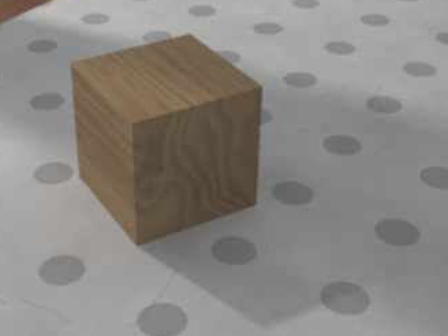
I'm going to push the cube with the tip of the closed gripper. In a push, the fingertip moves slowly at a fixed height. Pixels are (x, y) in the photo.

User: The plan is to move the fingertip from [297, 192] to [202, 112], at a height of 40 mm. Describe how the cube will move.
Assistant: It slides, and turns counterclockwise by about 35° (seen from above).
